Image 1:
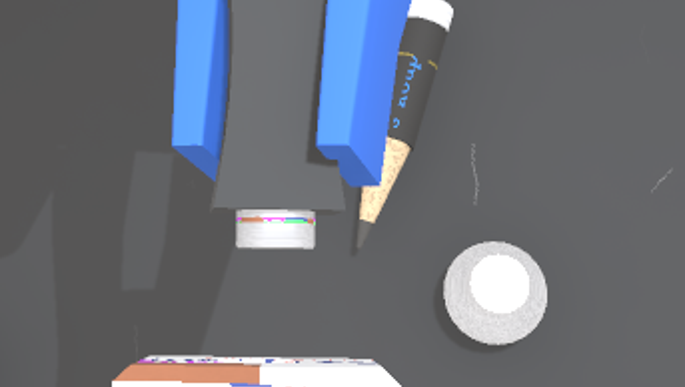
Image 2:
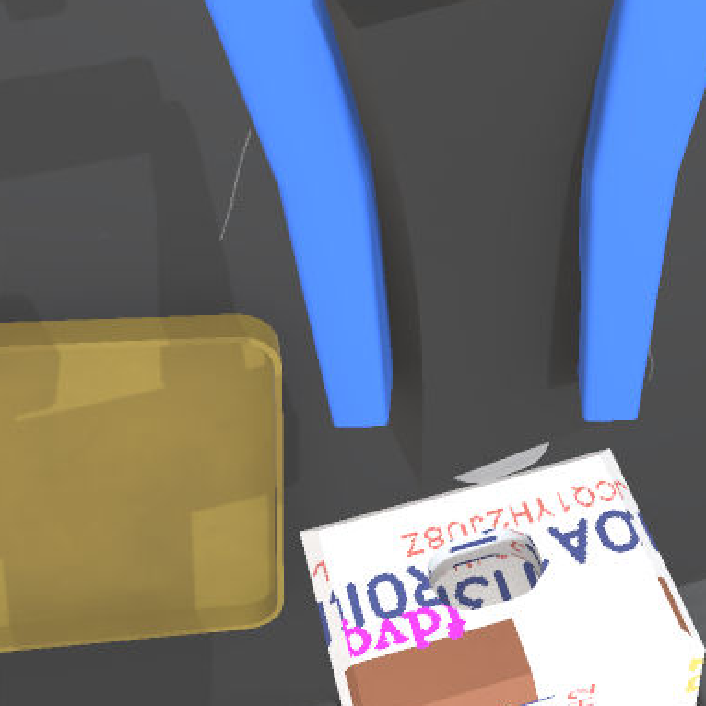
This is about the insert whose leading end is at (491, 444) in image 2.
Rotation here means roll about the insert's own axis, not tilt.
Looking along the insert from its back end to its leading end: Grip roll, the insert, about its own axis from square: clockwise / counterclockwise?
counterclockwise
